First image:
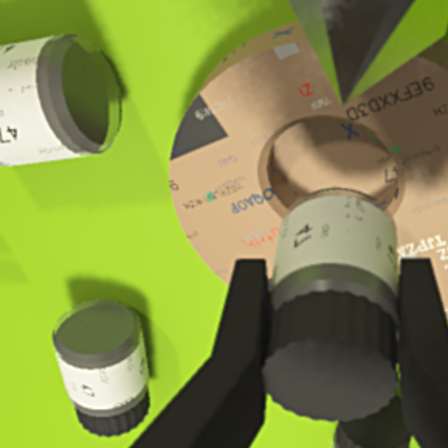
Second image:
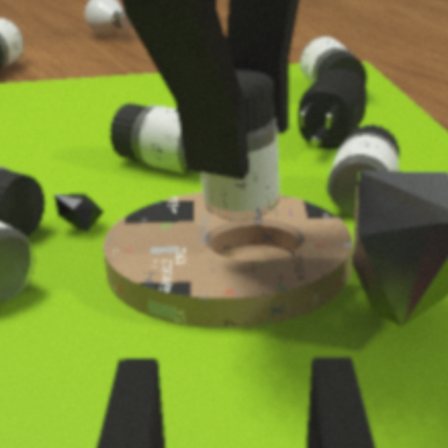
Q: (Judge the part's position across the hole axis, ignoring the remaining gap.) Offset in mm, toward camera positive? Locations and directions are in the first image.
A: -2.2 mm
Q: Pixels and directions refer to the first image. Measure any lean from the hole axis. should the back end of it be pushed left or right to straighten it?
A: left
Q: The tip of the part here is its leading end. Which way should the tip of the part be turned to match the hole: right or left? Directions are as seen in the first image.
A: Right
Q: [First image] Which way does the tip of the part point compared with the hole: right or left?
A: Left
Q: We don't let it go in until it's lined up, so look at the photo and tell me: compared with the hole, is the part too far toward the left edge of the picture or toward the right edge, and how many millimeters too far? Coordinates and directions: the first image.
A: Toward the right edge, 4.7 mm
